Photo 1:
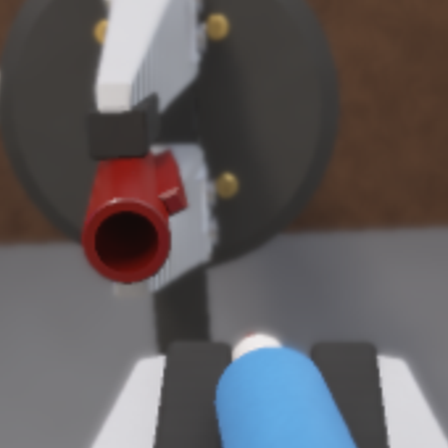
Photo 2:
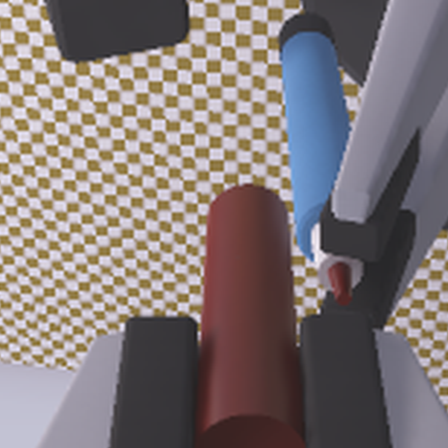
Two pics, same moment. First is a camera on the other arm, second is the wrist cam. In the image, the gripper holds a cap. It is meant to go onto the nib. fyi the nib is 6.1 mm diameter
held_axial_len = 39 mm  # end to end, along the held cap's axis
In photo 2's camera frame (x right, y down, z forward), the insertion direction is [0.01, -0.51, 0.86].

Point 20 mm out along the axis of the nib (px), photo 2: [359, 408]
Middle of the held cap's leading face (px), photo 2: [247, 218]
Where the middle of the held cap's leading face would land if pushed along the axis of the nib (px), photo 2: [247, 210]
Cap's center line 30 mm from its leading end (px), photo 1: [129, 187]
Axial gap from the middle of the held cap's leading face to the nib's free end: 2 mm
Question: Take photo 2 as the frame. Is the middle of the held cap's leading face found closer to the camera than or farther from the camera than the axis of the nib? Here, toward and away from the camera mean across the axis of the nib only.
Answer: Closer
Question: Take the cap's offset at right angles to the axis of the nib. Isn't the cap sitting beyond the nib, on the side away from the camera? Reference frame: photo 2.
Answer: No
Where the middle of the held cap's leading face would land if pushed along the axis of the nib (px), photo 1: [126, 246]
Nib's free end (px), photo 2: [343, 298]
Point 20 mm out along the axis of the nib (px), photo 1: [234, 286]
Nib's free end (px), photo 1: [252, 341]
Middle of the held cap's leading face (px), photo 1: [126, 242]
